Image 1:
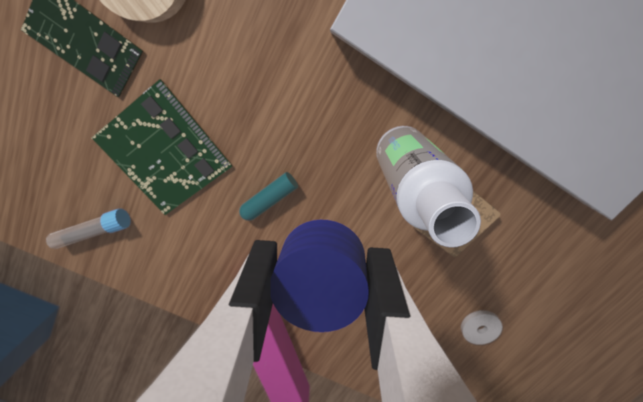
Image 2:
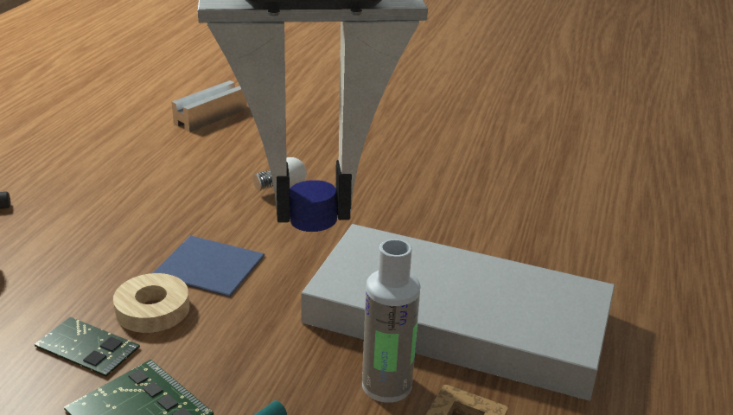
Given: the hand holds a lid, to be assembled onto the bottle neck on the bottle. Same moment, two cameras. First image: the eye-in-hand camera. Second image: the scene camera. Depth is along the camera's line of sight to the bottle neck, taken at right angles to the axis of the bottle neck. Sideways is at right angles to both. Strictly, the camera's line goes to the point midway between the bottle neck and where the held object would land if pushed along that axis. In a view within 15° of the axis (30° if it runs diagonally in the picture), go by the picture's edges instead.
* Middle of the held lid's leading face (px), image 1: (323, 257)
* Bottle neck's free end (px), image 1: (455, 225)
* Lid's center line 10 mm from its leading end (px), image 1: (320, 277)
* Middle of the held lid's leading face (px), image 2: (313, 220)
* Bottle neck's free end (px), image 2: (395, 247)
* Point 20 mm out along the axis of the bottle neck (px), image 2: (397, 214)
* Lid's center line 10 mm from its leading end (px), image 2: (312, 202)
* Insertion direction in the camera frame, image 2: [-0.03, 0.85, 0.52]
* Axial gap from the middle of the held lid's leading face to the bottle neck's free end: 20.3 mm
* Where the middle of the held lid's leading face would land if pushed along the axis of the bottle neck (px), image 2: (313, 254)
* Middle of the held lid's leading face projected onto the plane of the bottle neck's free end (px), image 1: (324, 224)
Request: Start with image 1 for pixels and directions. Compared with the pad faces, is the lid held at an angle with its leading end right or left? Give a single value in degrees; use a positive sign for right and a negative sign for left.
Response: +3
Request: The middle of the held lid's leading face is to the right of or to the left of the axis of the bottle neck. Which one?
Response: Left
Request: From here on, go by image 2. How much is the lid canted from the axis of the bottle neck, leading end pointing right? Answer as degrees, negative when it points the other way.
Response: +3
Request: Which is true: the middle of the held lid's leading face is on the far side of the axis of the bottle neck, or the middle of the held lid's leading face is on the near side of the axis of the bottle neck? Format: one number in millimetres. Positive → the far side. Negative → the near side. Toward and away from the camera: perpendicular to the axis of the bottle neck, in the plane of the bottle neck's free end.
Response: -8.5
